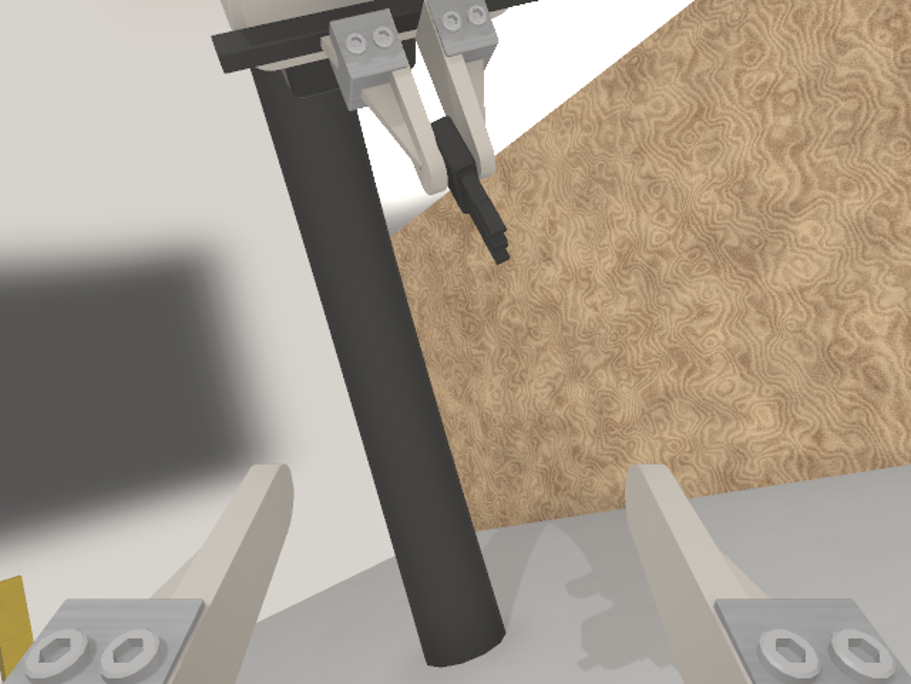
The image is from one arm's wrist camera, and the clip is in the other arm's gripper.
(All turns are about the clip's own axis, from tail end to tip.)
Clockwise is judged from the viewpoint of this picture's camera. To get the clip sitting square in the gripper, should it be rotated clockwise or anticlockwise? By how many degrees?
clockwise, 14.2°
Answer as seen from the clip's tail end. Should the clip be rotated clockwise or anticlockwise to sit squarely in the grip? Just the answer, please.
anticlockwise
